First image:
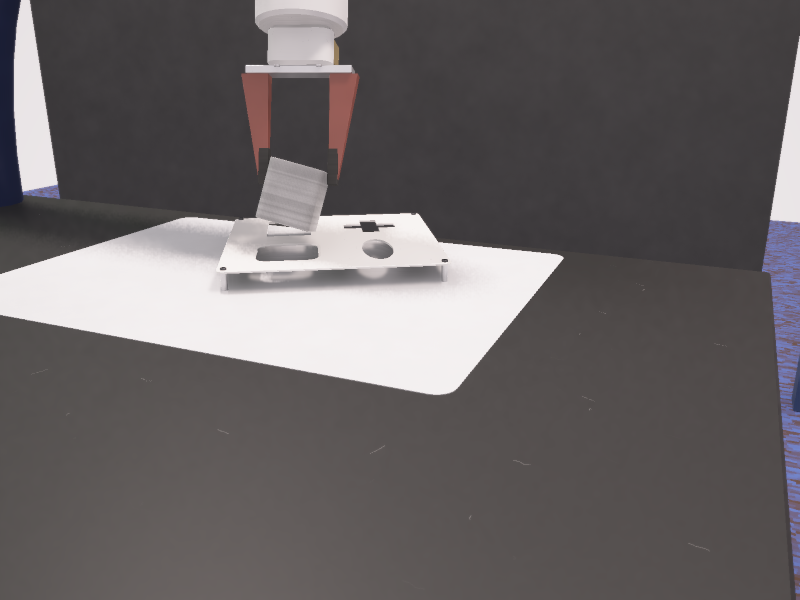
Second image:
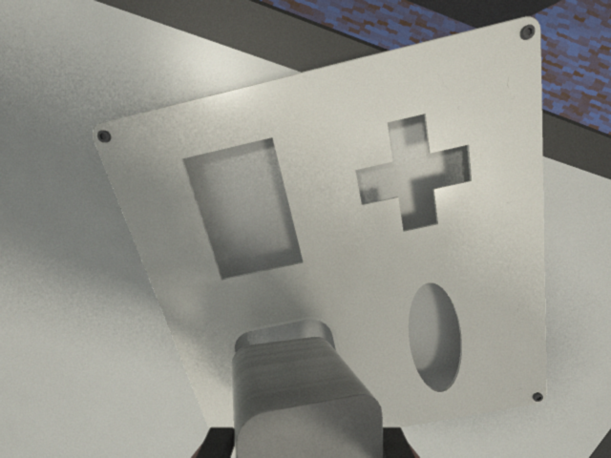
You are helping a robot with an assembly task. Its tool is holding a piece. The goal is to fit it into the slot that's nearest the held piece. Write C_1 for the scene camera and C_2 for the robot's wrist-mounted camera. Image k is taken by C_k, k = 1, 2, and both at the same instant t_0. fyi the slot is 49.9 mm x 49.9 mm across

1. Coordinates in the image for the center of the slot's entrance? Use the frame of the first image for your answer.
x=287, y=251
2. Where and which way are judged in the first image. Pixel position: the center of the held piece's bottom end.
x=286, y=224
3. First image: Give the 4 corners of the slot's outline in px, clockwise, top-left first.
x=258, y=245, x=317, y=243, x=318, y=258, x=254, y=261
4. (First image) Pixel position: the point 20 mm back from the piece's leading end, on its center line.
x=292, y=200
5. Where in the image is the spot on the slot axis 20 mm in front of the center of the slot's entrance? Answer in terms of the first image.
x=286, y=227
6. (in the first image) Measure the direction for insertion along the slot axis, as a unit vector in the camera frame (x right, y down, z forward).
[0.00, 0.95, 0.32]
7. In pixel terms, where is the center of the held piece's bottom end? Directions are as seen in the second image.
x=284, y=389
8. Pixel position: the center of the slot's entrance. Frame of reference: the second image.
x=290, y=368
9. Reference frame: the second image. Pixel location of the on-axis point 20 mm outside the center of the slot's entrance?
x=287, y=399
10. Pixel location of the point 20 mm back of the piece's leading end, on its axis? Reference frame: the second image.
x=294, y=417
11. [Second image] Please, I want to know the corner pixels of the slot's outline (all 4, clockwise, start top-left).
x=228, y=336, x=328, y=316, x=347, y=398, x=255, y=414
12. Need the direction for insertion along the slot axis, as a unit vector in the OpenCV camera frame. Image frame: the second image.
[0.00, -0.29, 0.96]
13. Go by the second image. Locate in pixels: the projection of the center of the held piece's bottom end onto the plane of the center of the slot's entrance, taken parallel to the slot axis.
x=287, y=357
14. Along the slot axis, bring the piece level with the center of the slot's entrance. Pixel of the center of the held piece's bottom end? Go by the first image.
x=287, y=249
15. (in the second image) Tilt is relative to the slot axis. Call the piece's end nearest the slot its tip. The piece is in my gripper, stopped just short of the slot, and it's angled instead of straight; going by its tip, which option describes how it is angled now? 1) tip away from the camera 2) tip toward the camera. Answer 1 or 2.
1
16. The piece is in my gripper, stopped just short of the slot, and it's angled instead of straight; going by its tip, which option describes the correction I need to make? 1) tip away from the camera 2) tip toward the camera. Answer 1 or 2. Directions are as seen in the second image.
2
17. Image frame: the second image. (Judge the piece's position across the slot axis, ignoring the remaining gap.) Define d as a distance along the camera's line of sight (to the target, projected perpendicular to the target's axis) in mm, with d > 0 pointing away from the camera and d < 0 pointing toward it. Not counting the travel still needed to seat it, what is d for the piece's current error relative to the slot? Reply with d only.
-6.1
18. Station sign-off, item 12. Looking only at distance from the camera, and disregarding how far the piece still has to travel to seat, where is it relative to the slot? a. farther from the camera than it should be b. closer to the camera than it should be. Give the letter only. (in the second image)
b
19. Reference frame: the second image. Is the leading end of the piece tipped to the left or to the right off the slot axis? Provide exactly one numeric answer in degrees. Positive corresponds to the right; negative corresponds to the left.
-13
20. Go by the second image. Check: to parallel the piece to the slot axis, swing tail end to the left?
Yes
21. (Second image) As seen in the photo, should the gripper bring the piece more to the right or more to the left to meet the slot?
It should bring it more to the right.
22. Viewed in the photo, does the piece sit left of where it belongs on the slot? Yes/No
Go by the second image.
Yes
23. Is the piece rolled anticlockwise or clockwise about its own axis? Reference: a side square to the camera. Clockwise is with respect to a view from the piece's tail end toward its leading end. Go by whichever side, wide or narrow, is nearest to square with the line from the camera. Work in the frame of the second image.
Clockwise
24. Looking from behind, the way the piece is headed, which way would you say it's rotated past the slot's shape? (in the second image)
Clockwise.
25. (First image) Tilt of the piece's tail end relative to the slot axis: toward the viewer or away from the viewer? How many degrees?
10° away
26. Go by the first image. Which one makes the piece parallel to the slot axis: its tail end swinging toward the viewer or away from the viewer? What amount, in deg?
10° toward
